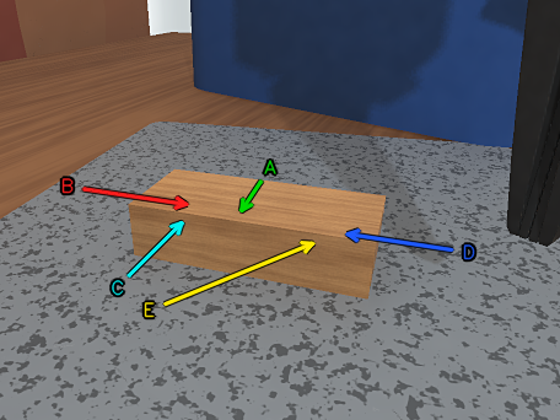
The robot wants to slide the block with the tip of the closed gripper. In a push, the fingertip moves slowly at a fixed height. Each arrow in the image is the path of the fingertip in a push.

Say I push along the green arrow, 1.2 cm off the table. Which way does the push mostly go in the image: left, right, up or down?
down

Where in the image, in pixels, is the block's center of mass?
[258, 225]

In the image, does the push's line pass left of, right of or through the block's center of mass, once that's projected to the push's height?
Left of it

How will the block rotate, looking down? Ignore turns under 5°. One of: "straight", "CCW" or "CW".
CCW
